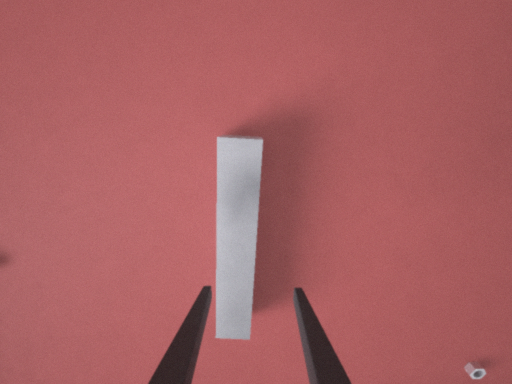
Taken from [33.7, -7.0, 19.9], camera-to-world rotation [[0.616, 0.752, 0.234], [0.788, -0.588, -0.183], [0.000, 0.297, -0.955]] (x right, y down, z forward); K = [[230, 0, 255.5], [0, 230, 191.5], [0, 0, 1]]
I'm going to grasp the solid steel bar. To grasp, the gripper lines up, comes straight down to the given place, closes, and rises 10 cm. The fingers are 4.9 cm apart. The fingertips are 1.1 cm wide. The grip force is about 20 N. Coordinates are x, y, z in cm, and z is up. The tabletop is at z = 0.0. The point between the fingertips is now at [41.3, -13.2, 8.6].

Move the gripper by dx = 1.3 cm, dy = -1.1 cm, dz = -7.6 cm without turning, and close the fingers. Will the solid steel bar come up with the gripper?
No

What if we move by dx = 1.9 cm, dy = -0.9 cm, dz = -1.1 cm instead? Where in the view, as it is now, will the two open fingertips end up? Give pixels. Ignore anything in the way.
[222, 305] and [295, 306]

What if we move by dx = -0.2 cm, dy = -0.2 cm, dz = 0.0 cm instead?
[207, 291] and [289, 292]

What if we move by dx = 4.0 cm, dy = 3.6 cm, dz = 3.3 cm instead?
[311, 357] and [414, 359]

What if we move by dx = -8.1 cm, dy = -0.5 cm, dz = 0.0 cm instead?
[101, 195] and [196, 197]

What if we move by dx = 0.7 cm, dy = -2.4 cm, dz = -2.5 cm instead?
[199, 290] and [267, 291]

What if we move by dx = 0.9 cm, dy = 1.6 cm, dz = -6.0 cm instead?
[246, 237] and [304, 239]

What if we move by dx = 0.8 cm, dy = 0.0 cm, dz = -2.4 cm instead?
[225, 275] and [294, 276]

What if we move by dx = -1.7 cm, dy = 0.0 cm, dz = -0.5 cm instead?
[194, 266] and [275, 268]
